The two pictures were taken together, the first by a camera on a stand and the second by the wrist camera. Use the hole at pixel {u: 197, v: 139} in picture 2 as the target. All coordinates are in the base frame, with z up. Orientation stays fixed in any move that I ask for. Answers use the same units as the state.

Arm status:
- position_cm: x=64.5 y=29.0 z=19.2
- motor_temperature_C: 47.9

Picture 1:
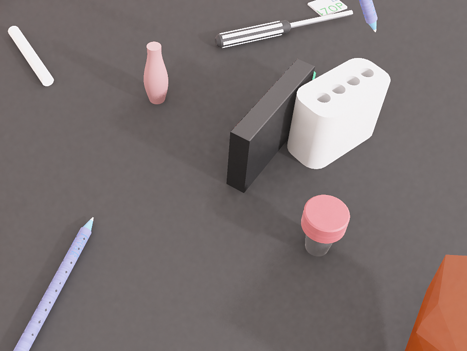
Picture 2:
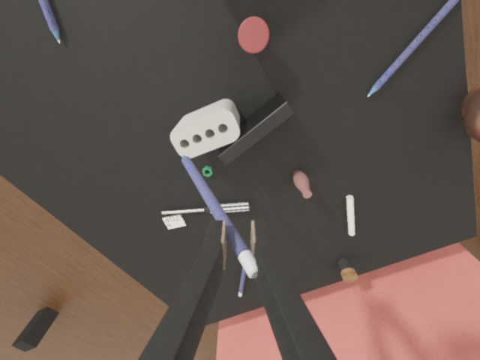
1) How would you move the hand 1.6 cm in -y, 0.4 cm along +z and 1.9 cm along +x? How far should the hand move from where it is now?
x=1.9 y=-1.6 z=0.4
